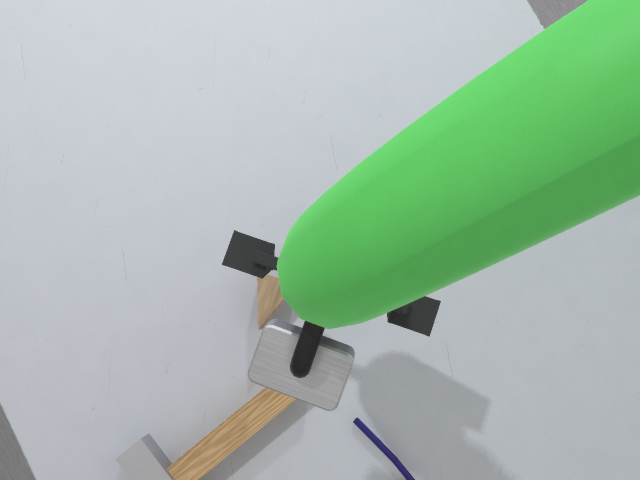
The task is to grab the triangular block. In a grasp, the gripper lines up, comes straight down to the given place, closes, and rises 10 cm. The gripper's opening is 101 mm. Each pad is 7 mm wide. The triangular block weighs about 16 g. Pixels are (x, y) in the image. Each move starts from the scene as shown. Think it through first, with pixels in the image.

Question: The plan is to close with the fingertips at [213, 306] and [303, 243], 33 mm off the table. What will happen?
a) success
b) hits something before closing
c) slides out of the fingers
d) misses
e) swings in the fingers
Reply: Way in: clear.
Between the pads: nothing. They close 5 mm short of it.
Answer: d

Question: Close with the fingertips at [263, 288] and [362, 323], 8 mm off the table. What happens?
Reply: Way in: a finger hits the triangular block at [258, 290].
Answer: A finger hits the triangular block on the way in.
